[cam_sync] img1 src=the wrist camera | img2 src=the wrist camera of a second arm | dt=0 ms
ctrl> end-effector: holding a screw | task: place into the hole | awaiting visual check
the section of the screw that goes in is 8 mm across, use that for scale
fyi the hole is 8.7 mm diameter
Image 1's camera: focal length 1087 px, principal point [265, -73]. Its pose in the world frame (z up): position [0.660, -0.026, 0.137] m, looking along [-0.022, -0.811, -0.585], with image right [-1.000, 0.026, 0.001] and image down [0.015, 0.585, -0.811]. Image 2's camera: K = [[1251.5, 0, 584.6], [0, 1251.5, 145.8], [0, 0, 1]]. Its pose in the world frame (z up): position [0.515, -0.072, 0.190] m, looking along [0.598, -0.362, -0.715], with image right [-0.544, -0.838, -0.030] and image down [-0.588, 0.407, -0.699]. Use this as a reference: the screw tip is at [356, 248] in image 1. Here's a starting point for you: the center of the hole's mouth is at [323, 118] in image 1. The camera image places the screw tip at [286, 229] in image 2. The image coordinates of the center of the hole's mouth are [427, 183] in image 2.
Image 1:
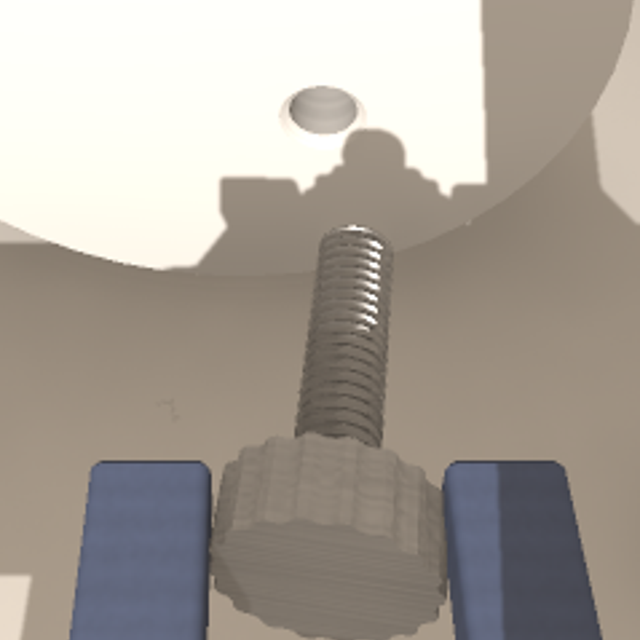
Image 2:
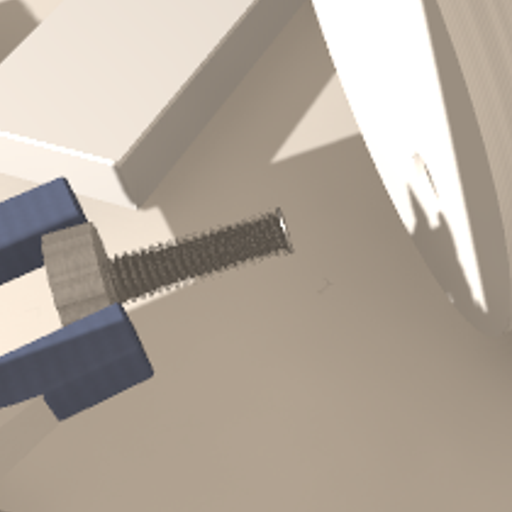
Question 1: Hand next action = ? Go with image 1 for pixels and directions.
Swing the screw's back end 5° to the right and 2° away from the viewer, pivoting on its tip. Shift the screw 4.0 mm to the left and 5.8 mm away from the viewer. Then guide it straight in.
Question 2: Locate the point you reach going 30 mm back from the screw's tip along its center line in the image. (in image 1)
[328, 538]
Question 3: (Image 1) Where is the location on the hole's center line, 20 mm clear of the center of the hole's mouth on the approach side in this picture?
[319, 248]
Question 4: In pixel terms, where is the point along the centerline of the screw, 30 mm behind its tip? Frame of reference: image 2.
[87, 289]
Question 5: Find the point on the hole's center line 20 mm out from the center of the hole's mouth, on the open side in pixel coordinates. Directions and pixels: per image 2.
[312, 227]
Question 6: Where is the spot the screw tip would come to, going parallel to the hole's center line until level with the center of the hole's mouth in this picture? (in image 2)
[431, 173]
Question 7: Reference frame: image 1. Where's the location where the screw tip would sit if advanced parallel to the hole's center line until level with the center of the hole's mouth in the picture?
[355, 85]
